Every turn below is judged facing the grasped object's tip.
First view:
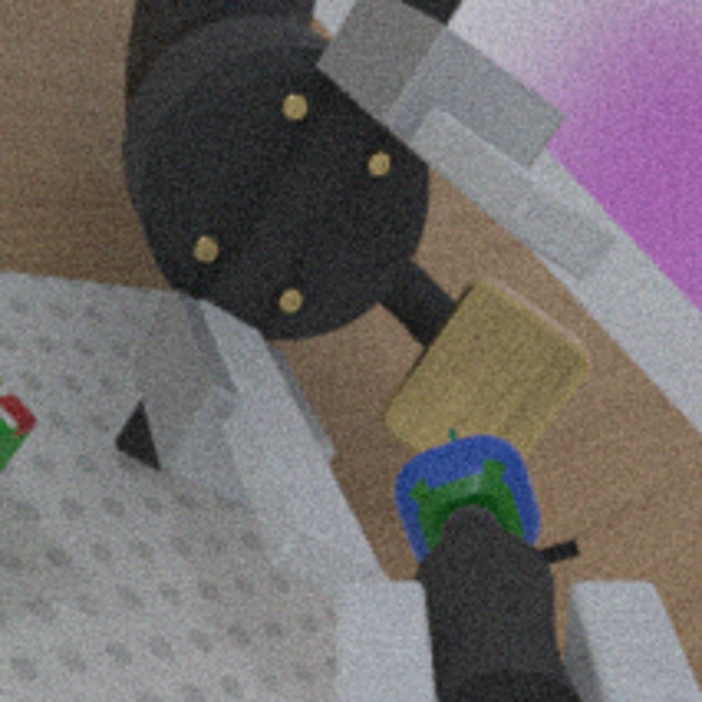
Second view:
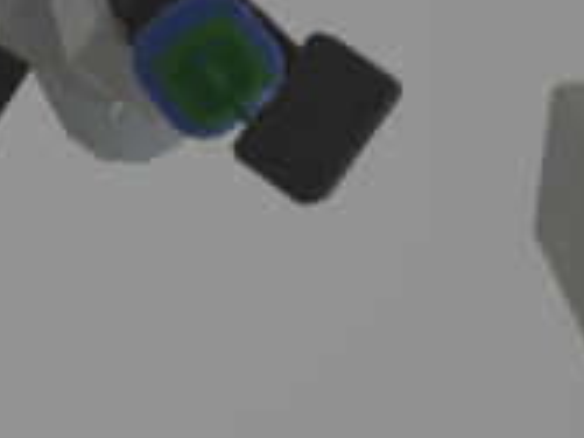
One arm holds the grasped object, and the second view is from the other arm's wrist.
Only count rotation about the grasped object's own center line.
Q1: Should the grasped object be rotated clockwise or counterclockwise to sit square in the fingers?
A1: counterclockwise
